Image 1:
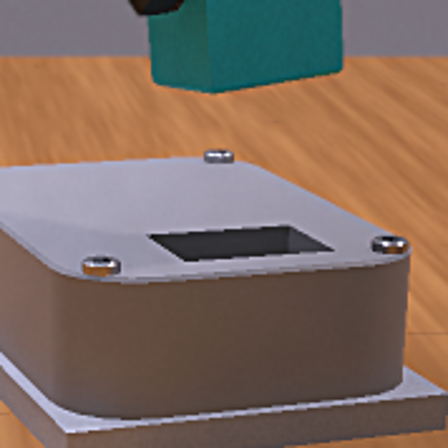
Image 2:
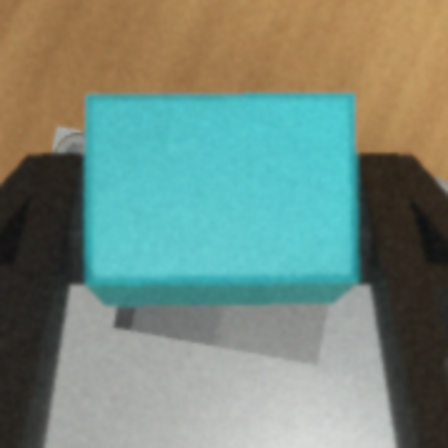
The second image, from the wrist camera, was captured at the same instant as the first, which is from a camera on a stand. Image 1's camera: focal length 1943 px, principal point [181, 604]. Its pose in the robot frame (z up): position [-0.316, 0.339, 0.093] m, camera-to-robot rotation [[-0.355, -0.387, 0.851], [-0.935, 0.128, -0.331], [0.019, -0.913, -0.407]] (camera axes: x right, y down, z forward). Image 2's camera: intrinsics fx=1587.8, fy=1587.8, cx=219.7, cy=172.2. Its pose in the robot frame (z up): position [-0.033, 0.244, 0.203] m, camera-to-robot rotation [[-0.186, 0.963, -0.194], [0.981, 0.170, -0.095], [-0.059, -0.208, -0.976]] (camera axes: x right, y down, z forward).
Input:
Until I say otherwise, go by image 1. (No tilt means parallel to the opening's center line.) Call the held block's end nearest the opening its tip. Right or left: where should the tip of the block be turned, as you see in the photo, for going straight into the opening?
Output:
left

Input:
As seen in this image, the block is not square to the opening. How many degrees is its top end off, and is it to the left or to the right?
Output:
5.3 degrees, to the left

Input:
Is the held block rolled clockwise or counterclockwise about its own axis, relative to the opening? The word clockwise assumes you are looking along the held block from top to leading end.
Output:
Counterclockwise

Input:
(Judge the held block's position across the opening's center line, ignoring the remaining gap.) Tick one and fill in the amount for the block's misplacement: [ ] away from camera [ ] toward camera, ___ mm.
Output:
Toward camera, 1.1 mm

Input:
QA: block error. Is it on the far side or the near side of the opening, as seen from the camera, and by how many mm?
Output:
Near side, 1.1 mm
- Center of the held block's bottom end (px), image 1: [247, 79]
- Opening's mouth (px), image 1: [239, 242]
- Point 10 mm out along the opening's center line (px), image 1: [241, 174]
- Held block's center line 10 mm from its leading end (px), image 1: [243, 5]
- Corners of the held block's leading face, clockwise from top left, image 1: [158, 85], [279, 65], [337, 73], [213, 94]
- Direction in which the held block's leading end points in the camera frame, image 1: [0.07, 0.92, 0.39]
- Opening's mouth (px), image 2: [228, 272]
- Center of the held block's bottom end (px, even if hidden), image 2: [218, 225]
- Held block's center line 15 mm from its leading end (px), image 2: [219, 206]
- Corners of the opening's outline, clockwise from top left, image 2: [142, 183], [343, 218], [317, 365], [113, 327]
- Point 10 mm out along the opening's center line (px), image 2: [223, 259]
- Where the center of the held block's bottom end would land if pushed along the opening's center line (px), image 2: [230, 262]
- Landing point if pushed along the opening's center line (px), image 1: [242, 244]

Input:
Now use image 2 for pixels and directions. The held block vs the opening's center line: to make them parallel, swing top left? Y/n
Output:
Yes
